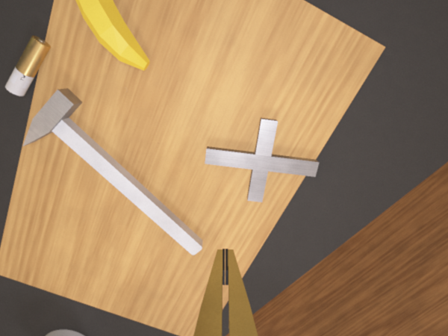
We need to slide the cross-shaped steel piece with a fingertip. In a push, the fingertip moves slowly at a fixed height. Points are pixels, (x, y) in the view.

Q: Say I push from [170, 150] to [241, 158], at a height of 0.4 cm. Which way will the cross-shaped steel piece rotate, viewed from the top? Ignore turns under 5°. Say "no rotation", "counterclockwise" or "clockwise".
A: no rotation
